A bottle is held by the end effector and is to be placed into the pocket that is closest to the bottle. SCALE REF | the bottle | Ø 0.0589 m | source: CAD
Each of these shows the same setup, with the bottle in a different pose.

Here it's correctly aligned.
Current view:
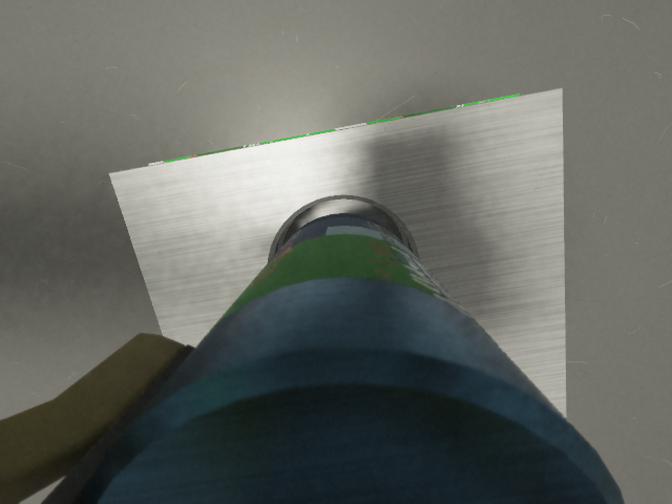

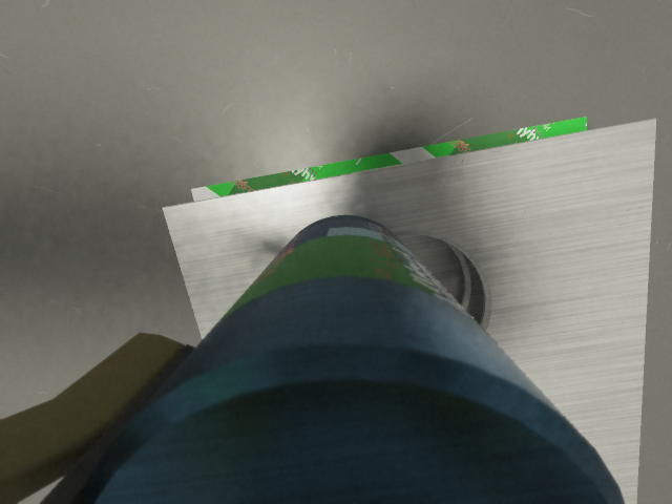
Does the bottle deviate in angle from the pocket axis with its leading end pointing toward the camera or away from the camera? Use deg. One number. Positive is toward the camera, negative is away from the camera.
-1
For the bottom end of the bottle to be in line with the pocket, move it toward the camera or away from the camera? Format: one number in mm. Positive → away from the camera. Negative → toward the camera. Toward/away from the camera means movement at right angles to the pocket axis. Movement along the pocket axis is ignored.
20.9

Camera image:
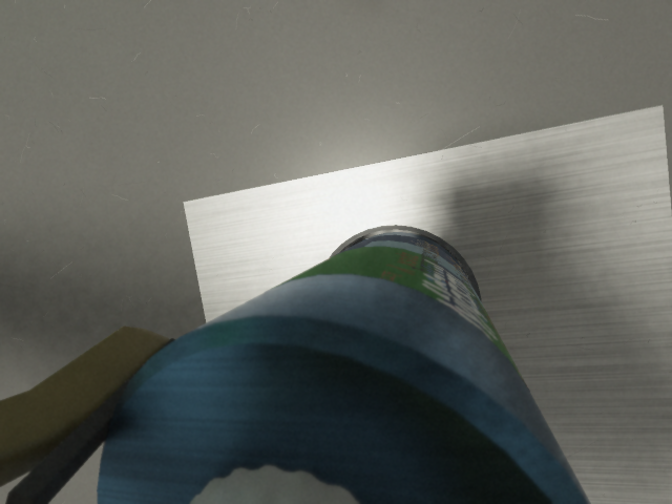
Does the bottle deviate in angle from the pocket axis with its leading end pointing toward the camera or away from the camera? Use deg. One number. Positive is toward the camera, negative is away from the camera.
2
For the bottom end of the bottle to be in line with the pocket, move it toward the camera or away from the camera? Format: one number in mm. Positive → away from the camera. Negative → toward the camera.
4.0
